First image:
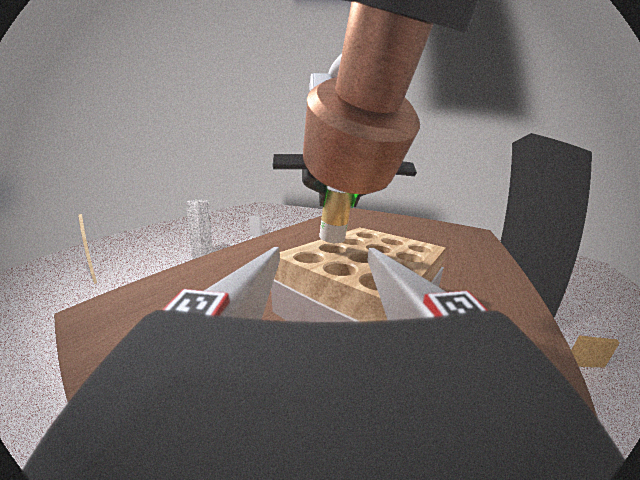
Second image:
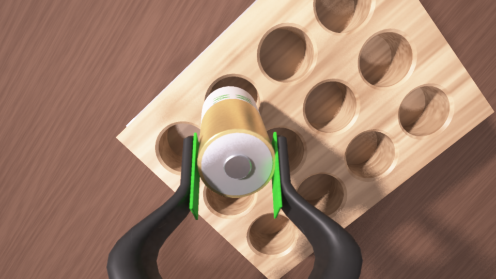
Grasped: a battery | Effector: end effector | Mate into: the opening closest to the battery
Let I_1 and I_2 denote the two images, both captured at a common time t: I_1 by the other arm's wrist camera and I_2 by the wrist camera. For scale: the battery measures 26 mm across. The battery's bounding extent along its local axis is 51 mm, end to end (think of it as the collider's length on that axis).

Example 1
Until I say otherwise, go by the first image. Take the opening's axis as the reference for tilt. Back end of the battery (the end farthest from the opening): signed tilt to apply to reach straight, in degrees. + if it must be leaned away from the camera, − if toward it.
8.6°
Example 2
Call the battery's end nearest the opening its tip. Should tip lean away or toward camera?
toward
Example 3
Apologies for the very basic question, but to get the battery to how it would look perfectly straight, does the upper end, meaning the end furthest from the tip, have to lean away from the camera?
Yes
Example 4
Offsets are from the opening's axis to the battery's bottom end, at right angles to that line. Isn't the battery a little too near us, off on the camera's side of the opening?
Yes
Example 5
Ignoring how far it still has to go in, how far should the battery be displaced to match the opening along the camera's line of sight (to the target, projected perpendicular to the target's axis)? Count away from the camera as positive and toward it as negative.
+2.8 mm
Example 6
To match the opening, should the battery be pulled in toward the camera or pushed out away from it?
Pushed out
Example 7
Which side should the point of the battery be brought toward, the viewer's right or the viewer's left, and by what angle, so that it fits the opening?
The viewer's right, 5.1°
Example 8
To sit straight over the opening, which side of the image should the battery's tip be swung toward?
Right
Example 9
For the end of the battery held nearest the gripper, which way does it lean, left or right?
right
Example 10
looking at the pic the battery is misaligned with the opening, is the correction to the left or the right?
to the right
